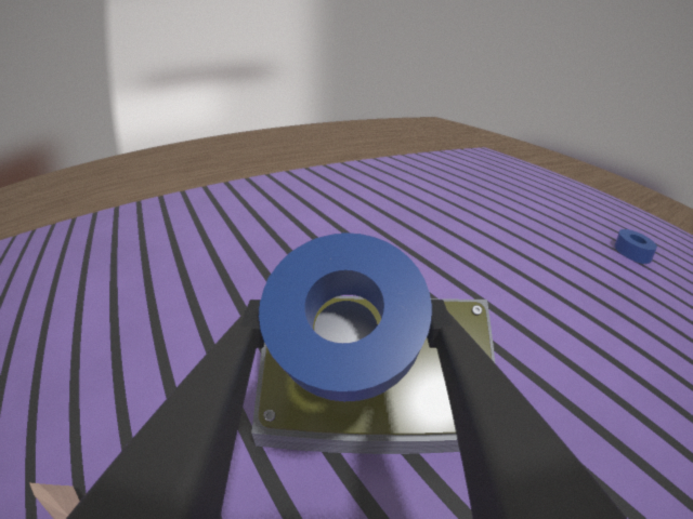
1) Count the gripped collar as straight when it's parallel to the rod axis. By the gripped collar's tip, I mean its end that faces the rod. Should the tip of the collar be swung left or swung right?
It should be swung left.
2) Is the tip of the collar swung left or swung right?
It's swung right.
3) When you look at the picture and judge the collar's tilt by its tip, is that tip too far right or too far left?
The tip is too far right.
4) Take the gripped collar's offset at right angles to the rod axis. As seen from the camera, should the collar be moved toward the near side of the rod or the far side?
far
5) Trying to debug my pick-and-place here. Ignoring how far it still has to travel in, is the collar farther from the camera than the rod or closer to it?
Closer
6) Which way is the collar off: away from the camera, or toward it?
toward
